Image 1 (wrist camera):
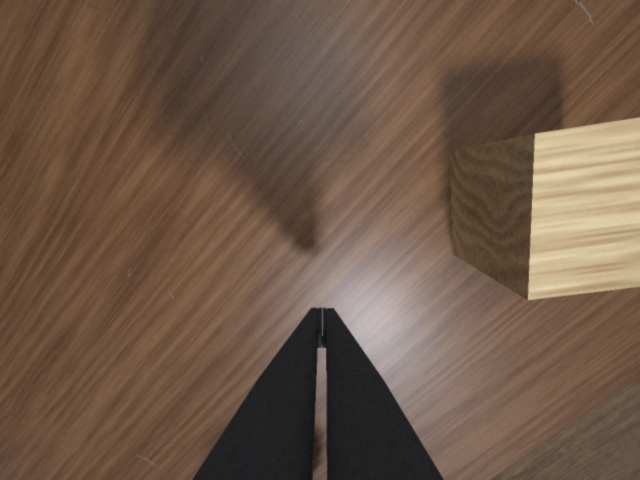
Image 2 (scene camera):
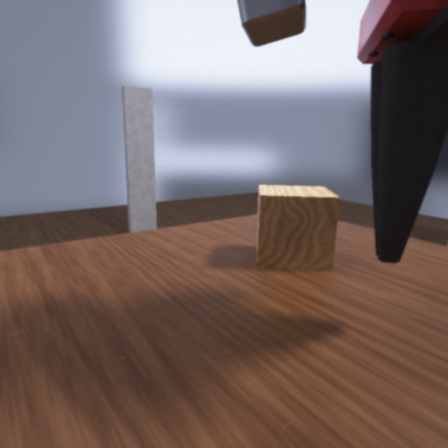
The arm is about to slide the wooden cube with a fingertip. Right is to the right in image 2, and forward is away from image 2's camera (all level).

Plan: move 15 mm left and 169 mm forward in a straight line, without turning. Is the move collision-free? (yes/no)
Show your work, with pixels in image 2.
Path of the gripper's tip: [387, 260] to [296, 203]
Height above the table: 40 mm to 40 mm
After 72 mm, a finger hits the wooden cube at [329, 197].
Answer: no
